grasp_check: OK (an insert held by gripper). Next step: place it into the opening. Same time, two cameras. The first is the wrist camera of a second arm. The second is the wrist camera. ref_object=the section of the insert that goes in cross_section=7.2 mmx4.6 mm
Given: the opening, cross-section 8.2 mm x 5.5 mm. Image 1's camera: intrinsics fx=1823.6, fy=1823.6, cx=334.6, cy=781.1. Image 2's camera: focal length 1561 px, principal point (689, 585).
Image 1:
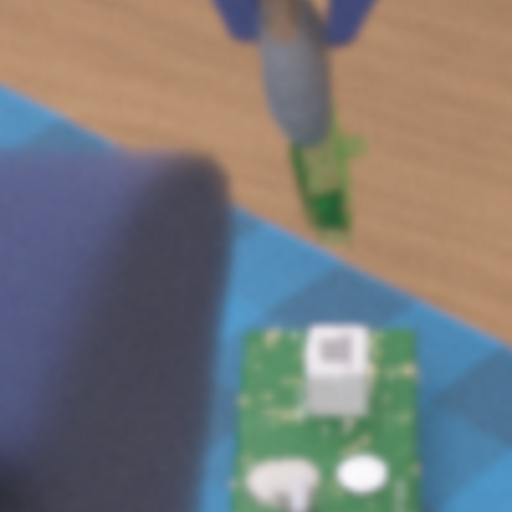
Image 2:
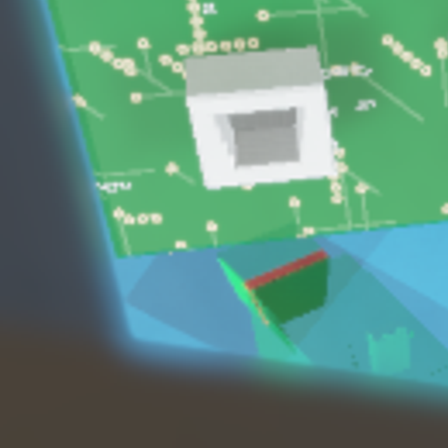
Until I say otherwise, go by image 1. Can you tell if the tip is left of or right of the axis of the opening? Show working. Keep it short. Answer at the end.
Tip at (336, 228), opening at (336, 349)
Gap along the axis ≈ 21.1 mm
Pushed straight in, it lands at (340, 342)
Its miss has a component of 3.8 px right
Scale that way ≈ 6.26 px/mm
Offset = 3.8 / 6.26 = 0.6 mm
Answer: right

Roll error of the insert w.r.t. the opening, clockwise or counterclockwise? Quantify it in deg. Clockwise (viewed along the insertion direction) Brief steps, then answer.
Across its tip, its midline runs from (321, 230) to (351, 227)
Matched to the opening, that would run from (321, 229) to (351, 227)
So it's rolled about 1° counterclockwise
Answer: 1° counterclockwise

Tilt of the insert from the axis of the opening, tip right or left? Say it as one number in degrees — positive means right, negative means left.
6

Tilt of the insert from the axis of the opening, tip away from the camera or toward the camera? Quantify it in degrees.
25° away

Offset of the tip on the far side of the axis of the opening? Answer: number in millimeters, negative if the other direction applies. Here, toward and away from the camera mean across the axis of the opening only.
1.6

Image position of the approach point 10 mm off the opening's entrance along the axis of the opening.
(334, 296)

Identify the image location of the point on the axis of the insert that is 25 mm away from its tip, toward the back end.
(312, 132)

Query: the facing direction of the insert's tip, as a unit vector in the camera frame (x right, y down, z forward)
[0.13, 0.24, 0.96]

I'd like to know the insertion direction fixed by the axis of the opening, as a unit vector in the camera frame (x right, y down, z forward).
[0.03, 0.63, 0.77]

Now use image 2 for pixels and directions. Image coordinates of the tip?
(258, 258)

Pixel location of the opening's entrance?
(264, 139)

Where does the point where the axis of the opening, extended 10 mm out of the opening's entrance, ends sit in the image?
(271, 194)

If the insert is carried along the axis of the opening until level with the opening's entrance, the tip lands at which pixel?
(245, 135)

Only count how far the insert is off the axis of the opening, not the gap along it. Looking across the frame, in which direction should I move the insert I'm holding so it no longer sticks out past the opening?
To the right.

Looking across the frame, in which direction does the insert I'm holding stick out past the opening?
To the left.
